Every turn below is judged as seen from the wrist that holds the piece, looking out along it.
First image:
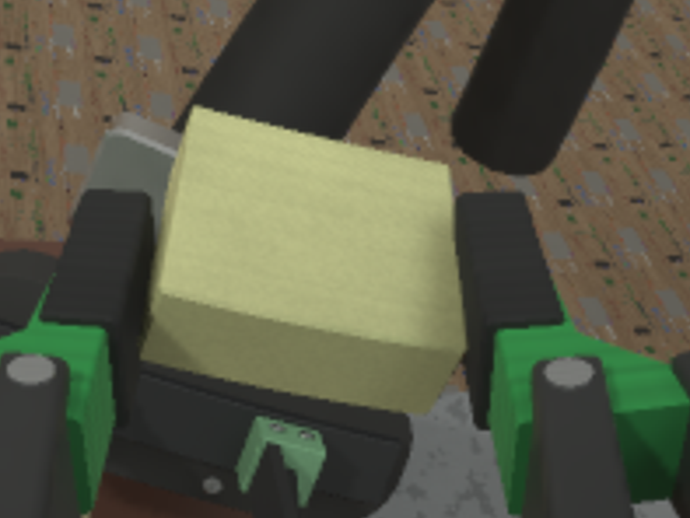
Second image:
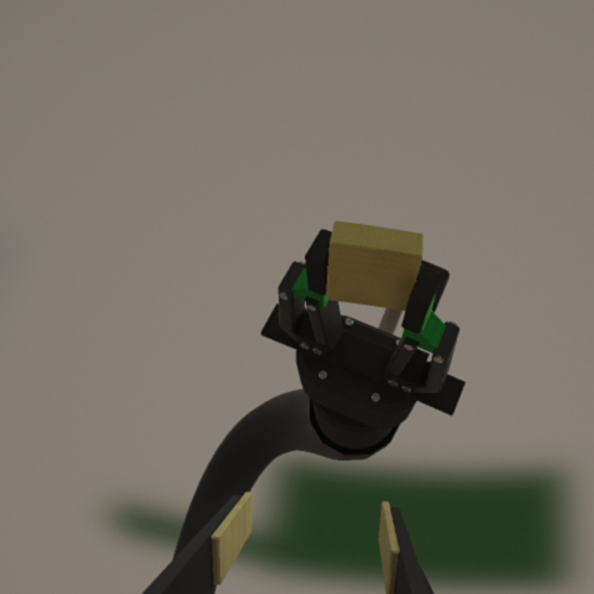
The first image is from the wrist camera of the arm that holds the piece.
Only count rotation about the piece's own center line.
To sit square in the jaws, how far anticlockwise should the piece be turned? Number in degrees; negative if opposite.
17
